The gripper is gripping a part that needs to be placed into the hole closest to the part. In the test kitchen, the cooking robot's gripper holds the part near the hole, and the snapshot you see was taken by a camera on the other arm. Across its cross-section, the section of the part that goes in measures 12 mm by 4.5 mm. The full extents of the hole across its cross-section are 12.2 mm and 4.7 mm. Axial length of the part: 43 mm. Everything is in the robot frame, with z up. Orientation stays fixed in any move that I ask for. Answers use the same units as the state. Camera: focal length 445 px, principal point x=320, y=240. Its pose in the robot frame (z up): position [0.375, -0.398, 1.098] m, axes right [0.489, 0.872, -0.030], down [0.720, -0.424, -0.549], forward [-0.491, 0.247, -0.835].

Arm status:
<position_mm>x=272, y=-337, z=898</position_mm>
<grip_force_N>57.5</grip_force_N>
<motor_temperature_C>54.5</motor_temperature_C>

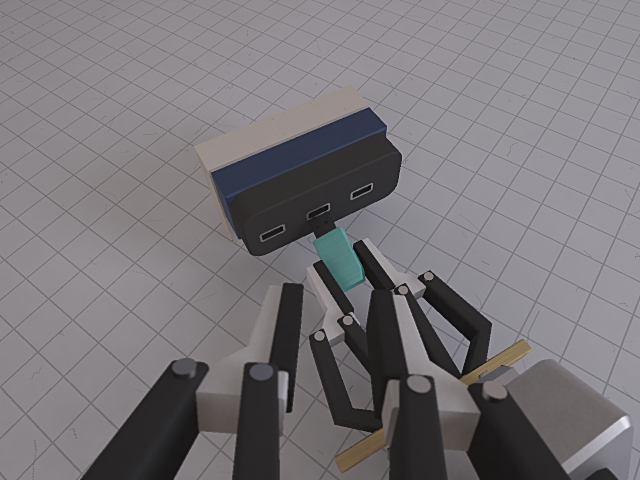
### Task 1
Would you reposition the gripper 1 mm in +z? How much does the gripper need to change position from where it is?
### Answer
x=0, y=0, z=1
